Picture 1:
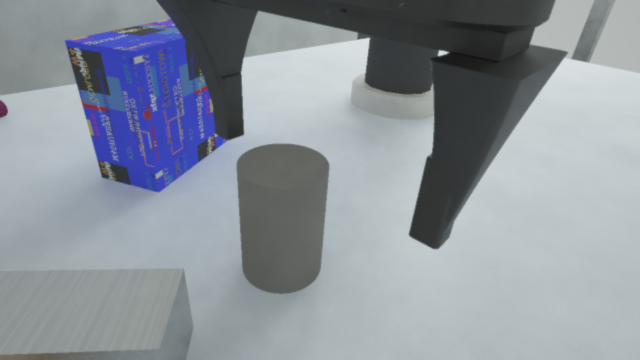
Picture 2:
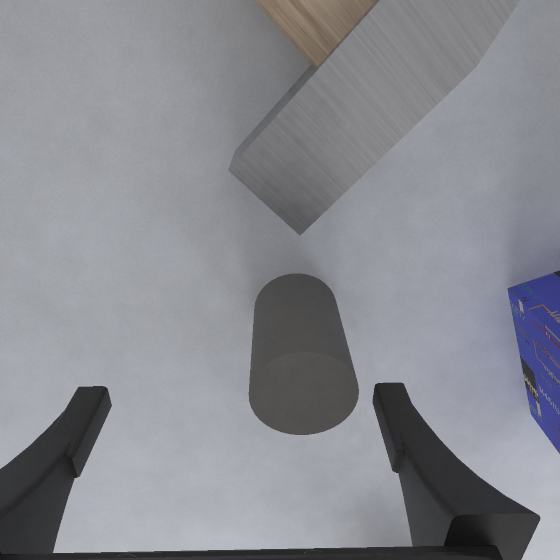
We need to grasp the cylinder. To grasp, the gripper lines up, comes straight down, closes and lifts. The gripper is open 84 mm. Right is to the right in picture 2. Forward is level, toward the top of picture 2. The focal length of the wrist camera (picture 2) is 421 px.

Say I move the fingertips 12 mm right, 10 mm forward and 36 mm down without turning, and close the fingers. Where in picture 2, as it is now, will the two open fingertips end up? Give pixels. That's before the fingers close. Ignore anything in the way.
[168, 308] and [386, 306]

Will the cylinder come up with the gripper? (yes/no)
no

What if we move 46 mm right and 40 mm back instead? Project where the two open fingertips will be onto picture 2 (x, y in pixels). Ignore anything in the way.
[258, 477] and [487, 473]

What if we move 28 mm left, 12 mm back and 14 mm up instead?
[9, 459] and [287, 455]

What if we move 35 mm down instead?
[140, 332] and [354, 330]
